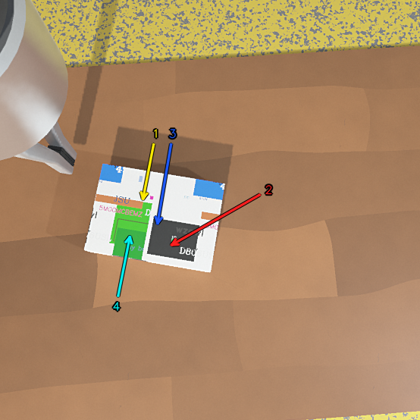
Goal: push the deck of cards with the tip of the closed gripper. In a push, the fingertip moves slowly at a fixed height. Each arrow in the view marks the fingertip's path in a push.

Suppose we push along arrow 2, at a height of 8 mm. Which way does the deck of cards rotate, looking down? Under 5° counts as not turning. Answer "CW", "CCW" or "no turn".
CW
